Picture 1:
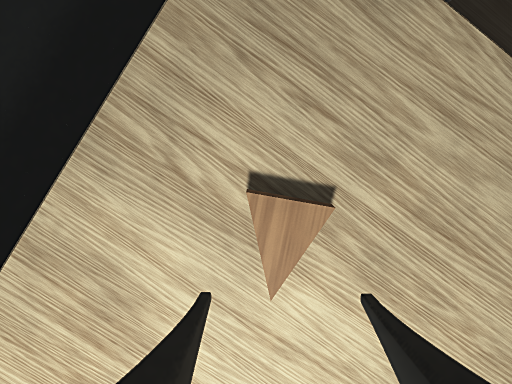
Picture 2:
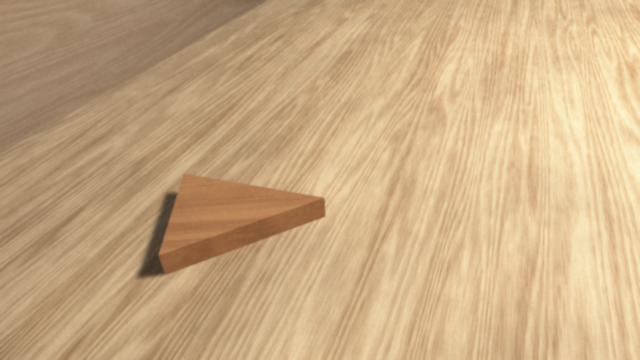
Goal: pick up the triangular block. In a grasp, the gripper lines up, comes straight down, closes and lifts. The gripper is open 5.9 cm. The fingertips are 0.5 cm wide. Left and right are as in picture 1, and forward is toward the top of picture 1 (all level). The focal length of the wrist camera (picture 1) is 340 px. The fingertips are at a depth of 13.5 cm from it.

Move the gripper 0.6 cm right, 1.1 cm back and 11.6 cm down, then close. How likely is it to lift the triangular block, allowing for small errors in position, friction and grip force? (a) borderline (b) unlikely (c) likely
a

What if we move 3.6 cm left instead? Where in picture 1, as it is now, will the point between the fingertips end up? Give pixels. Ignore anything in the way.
(194, 296)

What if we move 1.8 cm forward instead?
(286, 254)
